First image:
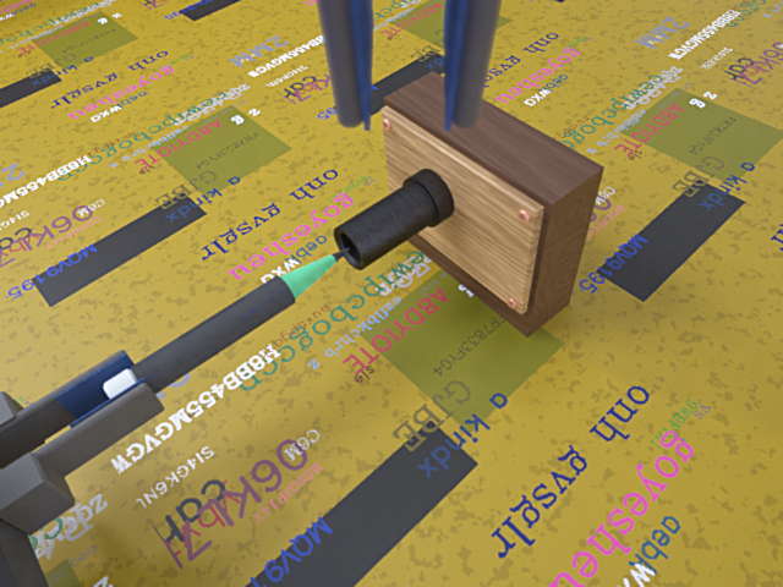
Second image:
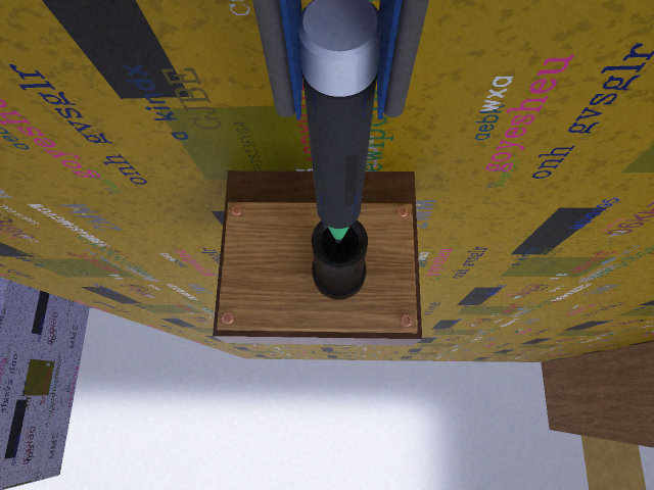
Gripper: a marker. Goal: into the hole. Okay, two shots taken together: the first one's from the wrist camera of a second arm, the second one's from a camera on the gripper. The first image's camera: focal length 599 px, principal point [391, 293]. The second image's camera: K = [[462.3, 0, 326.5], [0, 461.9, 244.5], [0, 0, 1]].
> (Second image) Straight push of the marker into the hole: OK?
Yes. It's lined up and straight, so push it straight in.
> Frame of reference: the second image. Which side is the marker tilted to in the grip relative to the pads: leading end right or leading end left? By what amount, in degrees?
0 deg
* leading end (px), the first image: [348, 249]
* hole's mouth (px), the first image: [348, 249]
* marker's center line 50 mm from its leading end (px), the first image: [253, 309]
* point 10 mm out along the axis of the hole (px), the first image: [330, 260]
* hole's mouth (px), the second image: [339, 240]
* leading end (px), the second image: [338, 241]
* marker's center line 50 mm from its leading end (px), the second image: [338, 187]
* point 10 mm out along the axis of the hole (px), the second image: [339, 231]
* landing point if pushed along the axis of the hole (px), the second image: [338, 241]
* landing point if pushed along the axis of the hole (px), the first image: [348, 249]
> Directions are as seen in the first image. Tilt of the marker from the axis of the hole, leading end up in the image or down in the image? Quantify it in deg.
0 deg
